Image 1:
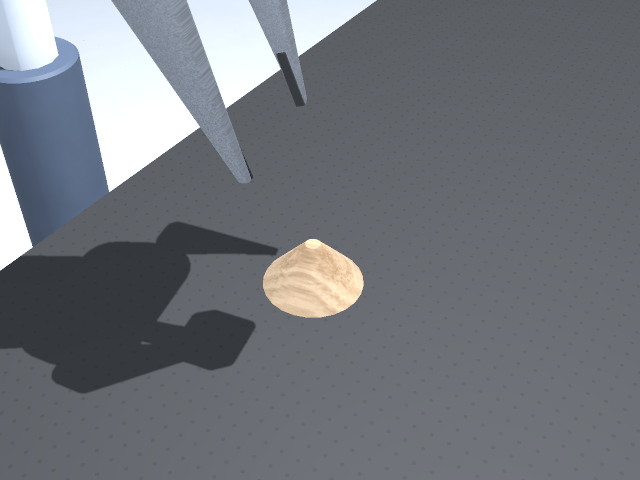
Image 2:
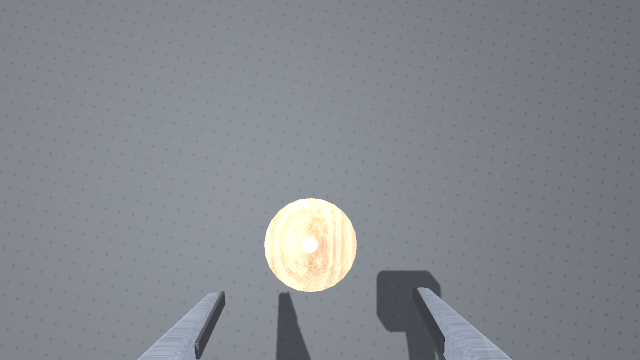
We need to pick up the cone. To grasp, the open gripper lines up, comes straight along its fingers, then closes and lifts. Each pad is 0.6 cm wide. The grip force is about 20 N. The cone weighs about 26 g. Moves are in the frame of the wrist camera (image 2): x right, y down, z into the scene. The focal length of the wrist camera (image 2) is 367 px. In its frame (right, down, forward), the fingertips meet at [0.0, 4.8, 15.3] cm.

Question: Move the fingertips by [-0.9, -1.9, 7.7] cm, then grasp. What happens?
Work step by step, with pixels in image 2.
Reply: Open fingertips: [242, 228] and [366, 225]
Their height above the table: 3.6 cm
Way in: clear.
Between the pads: nothing. They close 0.8 cm to the side of it.
Answer: The fingers miss it, and close on air.
